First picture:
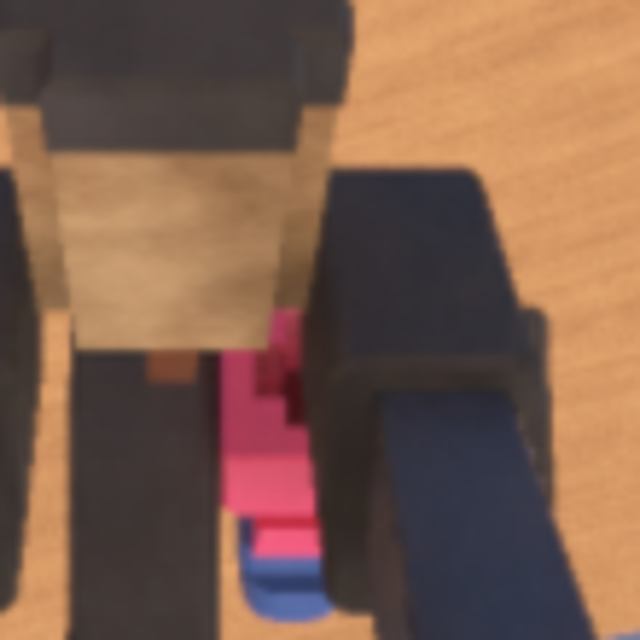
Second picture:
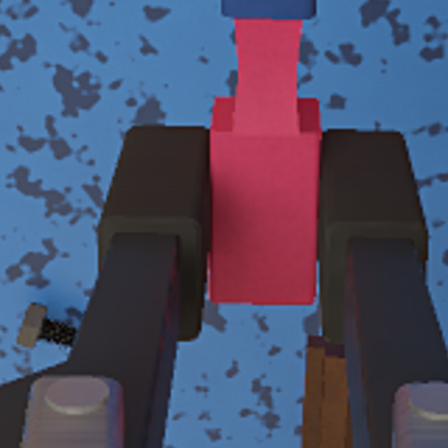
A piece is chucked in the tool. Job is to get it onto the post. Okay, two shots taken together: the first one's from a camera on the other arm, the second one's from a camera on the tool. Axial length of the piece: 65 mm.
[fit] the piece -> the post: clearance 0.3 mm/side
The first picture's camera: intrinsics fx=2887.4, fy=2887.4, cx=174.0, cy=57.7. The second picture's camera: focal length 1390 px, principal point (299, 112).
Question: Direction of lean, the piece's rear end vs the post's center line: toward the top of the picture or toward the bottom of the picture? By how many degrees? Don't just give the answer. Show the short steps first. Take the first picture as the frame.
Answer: Leading end at (311, 370)
50 mm back along its center line: (295, 497)
If it were straight, that would be at (284, 513)
The difference has a component of 16.3 px toward the top of the picture
At about 12.07 px/mm, that's 16.3 / 12.07 = 1.4 mm
Its rear end leans asin(1.4 / 50) = 2° that way, so its leading end points toward the bottom of the picture
So: Up, 2°

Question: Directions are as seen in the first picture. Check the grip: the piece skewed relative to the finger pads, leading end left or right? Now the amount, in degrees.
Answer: 0°

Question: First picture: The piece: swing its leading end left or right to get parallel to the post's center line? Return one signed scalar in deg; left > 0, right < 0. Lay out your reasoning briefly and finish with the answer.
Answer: Leading end at (311, 370)
50 mm back along its center line: (295, 497)
If it were straight, that would be at (284, 513)
The difference has a component of 11.1 px right
At about 12.15 px/mm, that's 11.1 / 12.15 = 0.9 mm
Its rear end leans asin(0.9 / 50) = 1° that way, so its leading end points left
So: -1

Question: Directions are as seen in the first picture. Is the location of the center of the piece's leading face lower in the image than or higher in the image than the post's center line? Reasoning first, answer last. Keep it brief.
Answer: Leading end at (311, 370), post at (172, 326)
Gap along the axis ≈ 8.2 mm
Pushed straight on, it lands at (317, 340)
Its miss has a component of 13.9 px toward the bottom of the picture
Scale that way ≈ 15.38 px/mm
Offset = 13.9 / 15.38 = 0.9 mm
So: Lower

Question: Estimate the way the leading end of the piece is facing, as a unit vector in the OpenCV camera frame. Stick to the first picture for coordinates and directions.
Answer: [-0.02, -0.31, -0.95]

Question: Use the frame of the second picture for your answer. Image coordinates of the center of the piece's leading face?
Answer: (262, 282)

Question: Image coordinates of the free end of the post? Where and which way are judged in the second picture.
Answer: (336, 342)

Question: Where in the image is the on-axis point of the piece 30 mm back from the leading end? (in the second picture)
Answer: (268, 35)

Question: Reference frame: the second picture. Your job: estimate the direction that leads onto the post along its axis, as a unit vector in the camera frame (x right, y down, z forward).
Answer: [-0.05, 0.94, 0.35]

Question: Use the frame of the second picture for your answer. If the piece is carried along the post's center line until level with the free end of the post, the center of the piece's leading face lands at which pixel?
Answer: (260, 343)

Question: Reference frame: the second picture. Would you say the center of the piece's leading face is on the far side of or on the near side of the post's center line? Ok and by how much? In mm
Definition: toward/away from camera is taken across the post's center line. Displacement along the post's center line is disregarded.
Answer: Near side, 1.3 mm
